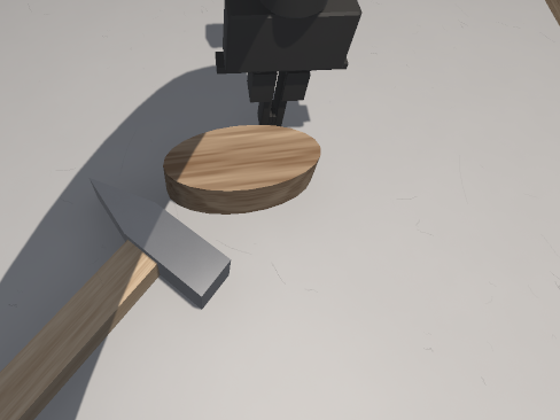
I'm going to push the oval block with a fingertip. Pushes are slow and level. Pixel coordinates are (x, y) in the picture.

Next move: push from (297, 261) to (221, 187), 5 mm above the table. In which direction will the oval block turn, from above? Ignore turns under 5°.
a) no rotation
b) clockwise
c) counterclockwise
b
